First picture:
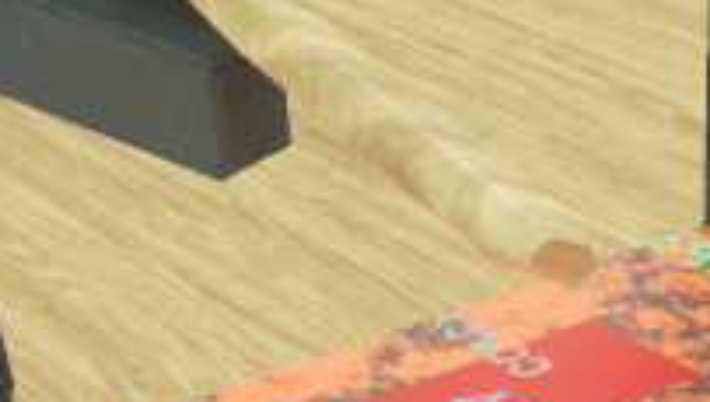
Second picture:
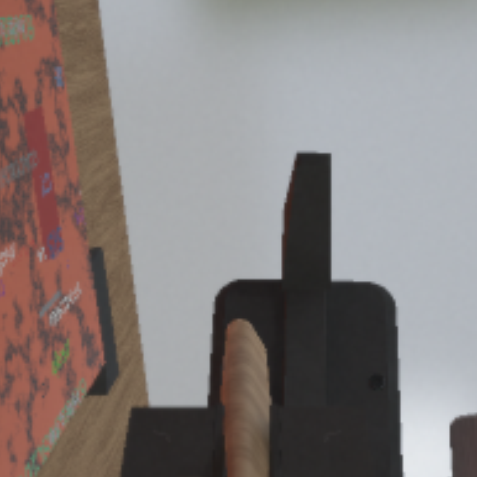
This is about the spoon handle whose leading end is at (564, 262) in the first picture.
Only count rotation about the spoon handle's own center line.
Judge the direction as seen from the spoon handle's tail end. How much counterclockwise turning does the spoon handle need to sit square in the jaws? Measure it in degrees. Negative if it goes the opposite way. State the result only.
-31
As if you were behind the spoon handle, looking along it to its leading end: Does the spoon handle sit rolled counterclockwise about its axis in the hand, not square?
yes
